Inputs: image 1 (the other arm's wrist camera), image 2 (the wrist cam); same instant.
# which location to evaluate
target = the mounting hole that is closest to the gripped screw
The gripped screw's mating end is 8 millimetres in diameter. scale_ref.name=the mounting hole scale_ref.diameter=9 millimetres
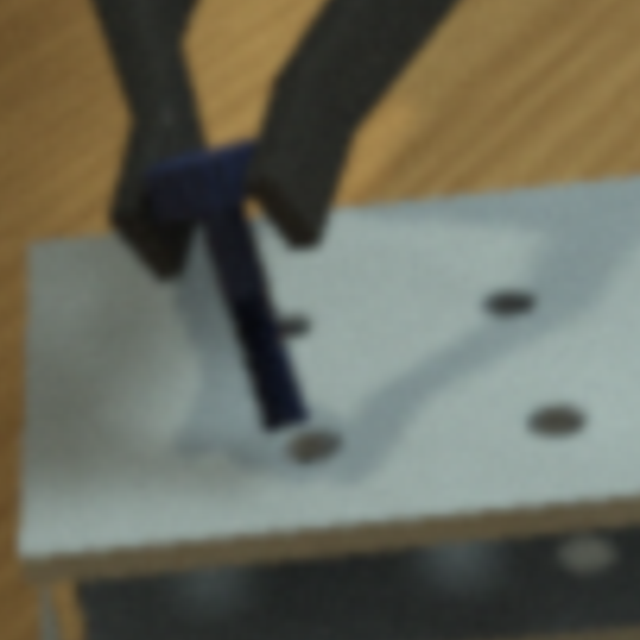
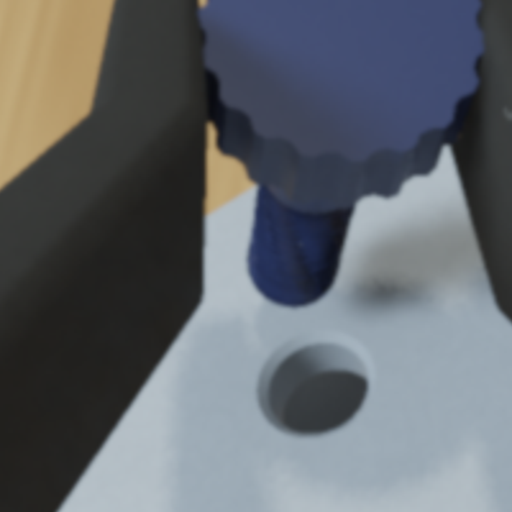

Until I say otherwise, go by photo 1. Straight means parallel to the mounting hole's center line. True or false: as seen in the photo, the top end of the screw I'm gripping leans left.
True
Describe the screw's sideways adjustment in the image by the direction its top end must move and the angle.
Right, 12°
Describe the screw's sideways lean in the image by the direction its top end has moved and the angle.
Left, 12°
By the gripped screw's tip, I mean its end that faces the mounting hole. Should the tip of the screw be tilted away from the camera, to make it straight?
Yes
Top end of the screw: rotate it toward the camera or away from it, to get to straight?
Toward
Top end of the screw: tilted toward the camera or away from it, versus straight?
Away
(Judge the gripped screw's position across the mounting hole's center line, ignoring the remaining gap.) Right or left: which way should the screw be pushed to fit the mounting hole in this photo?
It should be pushed to the right.
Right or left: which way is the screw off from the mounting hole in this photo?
It's off to the left.
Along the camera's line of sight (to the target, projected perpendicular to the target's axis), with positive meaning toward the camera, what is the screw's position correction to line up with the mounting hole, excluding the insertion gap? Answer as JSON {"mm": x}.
{"mm": -6}
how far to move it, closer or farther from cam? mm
farther, 6 mm
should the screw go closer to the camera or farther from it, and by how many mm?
farther from the camera, 6 mm
